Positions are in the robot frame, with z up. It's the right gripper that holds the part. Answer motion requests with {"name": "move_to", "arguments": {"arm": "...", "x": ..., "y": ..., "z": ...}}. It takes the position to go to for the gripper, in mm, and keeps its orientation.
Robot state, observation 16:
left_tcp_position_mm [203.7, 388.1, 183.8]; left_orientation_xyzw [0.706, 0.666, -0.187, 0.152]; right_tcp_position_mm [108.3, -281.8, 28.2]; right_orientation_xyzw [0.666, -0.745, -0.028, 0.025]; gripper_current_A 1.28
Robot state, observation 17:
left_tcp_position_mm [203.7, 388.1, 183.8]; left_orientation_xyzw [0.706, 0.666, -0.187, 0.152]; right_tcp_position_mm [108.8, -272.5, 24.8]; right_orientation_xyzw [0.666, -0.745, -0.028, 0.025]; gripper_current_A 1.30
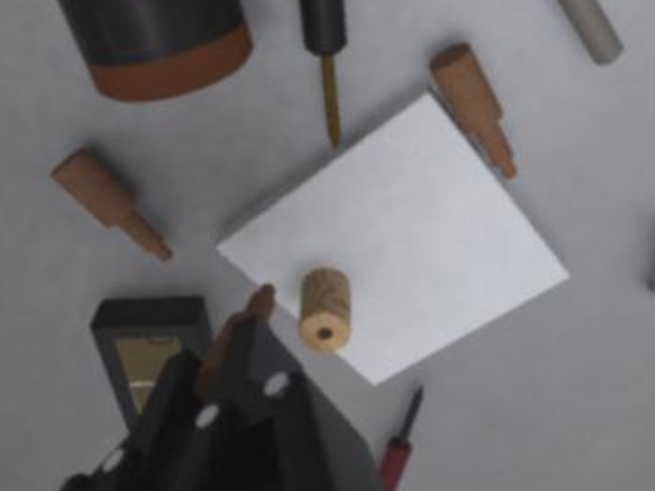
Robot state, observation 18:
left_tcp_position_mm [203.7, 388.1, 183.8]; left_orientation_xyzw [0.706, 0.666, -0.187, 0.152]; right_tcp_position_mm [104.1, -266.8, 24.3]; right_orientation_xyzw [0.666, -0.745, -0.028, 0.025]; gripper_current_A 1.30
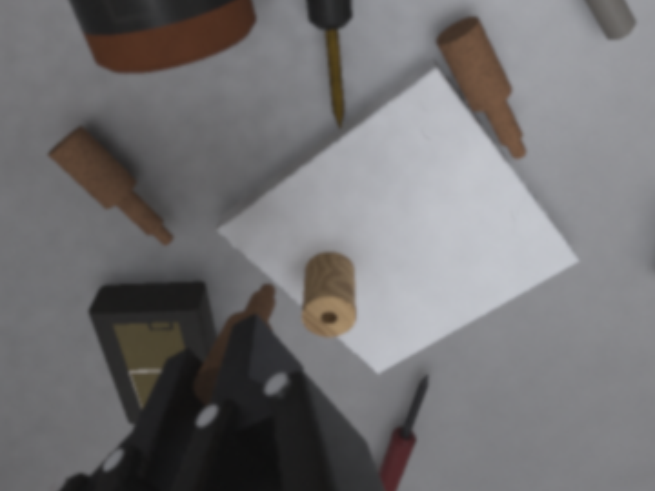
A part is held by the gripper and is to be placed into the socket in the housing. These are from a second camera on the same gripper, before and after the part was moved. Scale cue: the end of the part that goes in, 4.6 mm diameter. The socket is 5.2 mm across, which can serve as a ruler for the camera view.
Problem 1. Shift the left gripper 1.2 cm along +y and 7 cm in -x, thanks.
{"name": "move_to", "arguments": {"arm": "left", "x": 133.7, "y": 400.1, "z": 183.8}}
